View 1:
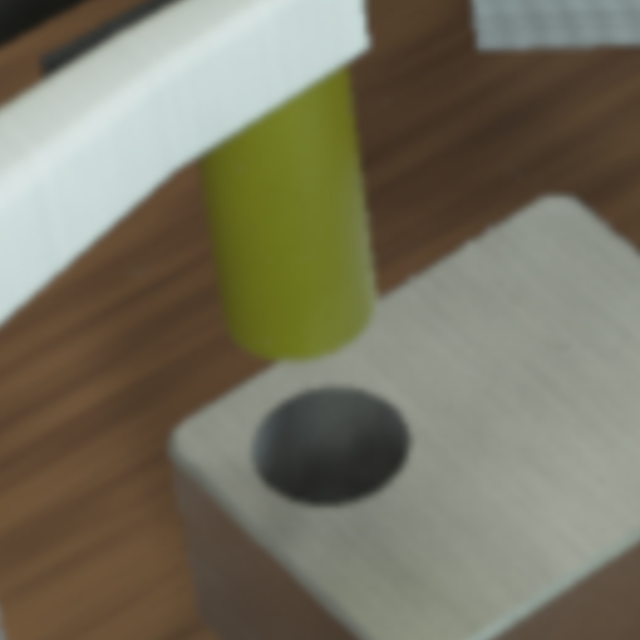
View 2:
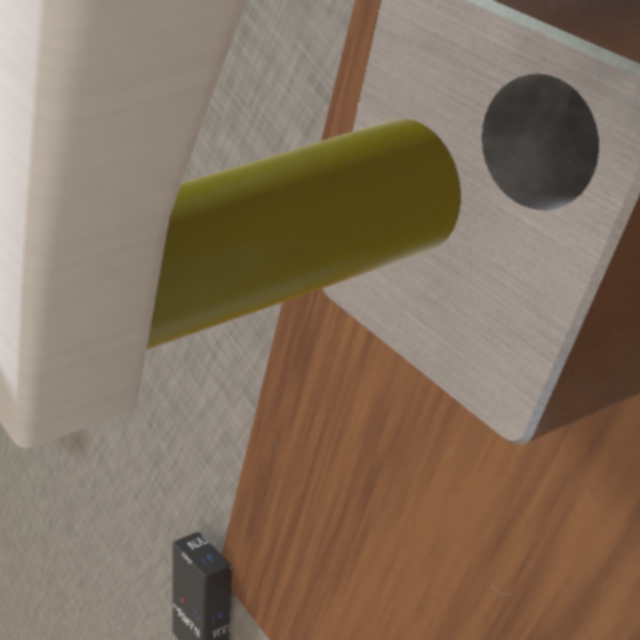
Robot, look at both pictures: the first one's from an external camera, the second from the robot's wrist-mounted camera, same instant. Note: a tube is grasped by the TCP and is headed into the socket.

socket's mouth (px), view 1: (330, 446)
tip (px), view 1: (298, 304)
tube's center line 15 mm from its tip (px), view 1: (286, 217)
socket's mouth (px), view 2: (537, 143)
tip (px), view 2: (407, 186)
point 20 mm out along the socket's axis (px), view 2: (429, 178)
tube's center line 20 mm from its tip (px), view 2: (287, 225)
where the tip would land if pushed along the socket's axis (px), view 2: (546, 141)
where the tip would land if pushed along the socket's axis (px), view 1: (318, 443)
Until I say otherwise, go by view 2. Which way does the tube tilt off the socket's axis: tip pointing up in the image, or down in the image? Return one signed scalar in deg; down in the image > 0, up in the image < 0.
0.0
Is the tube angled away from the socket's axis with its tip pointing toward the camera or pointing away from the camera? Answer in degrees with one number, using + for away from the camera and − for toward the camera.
0.0
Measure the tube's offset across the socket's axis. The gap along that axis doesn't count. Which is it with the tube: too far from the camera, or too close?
Too close to the camera, 1.6 mm.
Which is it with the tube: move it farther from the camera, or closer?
Move it farther from the camera, 1.6 mm.
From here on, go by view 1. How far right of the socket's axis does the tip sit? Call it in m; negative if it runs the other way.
-0.0015
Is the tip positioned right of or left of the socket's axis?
left
